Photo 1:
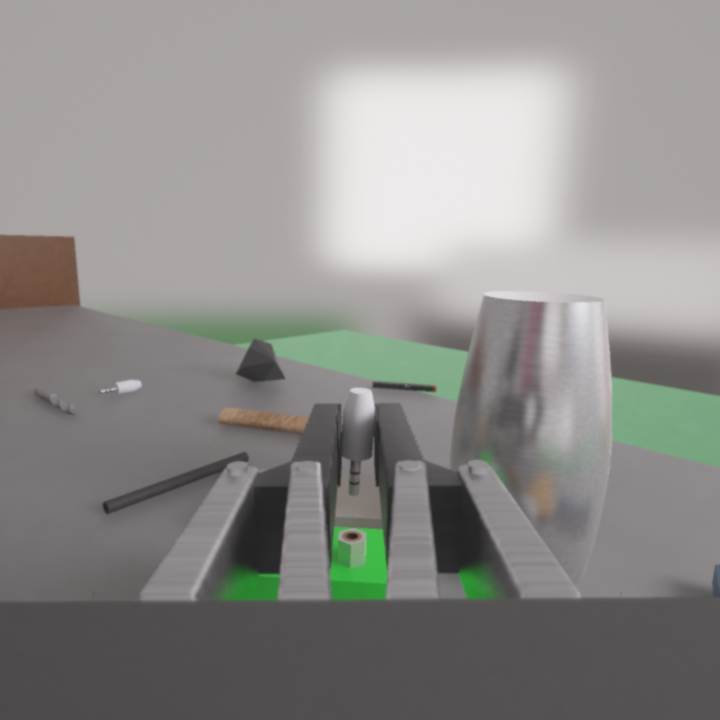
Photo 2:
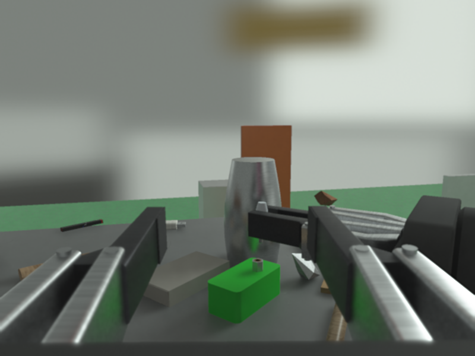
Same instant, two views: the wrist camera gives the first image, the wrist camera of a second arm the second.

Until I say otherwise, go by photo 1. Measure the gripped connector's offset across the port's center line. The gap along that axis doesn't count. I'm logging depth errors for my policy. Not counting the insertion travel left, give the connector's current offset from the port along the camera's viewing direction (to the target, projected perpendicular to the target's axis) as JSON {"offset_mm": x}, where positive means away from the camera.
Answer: {"offset_mm": -3.0}
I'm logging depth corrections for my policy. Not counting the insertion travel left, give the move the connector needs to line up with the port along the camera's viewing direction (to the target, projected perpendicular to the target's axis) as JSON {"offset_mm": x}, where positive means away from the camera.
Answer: {"offset_mm": 3.0}
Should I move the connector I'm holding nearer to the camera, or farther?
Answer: I should move it farther.
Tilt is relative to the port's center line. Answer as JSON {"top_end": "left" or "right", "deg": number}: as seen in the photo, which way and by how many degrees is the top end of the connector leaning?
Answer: {"top_end": "right", "deg": 2.5}
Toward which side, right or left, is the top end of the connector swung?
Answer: right
